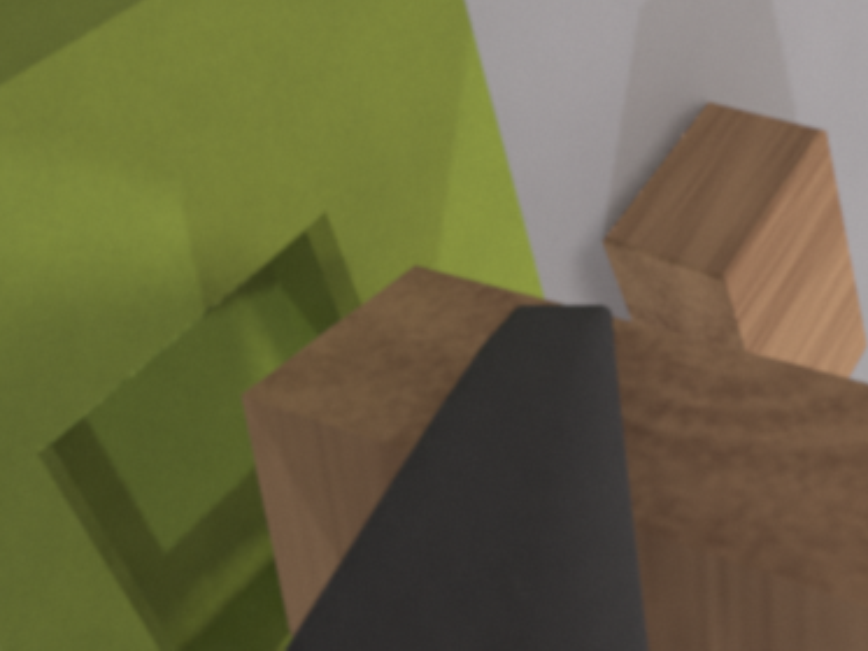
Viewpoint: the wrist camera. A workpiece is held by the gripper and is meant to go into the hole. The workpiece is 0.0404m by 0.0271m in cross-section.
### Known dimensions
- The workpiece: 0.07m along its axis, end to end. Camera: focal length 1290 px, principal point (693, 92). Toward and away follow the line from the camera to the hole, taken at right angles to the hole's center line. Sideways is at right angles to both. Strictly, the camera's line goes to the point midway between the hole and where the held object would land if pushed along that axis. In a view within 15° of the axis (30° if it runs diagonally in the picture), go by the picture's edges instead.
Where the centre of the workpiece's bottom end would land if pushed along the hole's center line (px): (303, 448)
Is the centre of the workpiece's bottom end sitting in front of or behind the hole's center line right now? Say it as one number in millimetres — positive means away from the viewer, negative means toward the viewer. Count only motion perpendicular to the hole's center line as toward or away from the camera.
2
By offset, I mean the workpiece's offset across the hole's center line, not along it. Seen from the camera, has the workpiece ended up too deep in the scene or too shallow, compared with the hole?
Too deep
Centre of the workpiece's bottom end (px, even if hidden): (355, 474)
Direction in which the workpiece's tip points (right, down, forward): [-0.89, -0.15, 0.43]
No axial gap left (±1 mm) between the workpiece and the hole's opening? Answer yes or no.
No
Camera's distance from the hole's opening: 16.1 cm
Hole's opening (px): (272, 482)
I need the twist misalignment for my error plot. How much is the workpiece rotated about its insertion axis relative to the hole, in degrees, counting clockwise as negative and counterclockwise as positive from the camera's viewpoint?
-12°
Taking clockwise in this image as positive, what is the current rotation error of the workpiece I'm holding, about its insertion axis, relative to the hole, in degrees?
+12°
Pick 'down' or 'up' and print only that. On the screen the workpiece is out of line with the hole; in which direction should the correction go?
down
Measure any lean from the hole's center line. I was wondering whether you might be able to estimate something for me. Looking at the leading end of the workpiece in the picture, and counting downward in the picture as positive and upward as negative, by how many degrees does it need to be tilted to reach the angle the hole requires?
-5°
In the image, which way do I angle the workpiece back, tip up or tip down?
Tip up
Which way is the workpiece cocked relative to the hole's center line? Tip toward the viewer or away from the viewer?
Toward
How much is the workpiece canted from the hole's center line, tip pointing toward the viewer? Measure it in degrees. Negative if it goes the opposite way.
2
